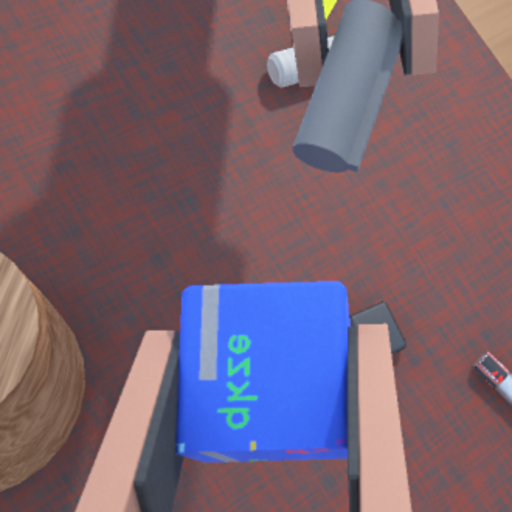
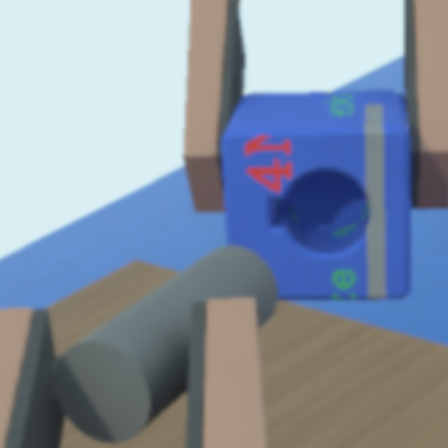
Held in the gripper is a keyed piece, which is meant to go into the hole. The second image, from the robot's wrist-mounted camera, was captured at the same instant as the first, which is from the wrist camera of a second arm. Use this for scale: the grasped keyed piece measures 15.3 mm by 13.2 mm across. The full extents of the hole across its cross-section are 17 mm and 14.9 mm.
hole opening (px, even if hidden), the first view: (264, 301)
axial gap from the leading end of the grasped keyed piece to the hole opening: 32.7 mm
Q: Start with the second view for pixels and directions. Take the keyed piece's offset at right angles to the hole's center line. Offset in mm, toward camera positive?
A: -3.9 mm
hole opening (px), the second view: (326, 213)
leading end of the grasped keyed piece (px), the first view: (320, 158)
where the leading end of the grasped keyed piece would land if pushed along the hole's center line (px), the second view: (256, 221)
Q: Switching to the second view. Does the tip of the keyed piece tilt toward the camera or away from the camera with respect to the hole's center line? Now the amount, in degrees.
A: toward, 4°
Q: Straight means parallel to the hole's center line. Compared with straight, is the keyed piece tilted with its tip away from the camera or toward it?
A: It's tilted with its tip toward the camera.
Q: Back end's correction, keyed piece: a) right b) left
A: a
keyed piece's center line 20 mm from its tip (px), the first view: (347, 82)
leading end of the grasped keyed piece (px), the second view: (236, 288)
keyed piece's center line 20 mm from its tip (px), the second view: (172, 338)
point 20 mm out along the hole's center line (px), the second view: (322, 251)
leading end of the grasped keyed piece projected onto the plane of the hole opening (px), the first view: (321, 301)
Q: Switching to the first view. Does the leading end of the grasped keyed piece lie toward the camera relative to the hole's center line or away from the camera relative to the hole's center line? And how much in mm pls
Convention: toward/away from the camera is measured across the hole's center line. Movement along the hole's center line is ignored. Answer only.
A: away, 0.1 mm
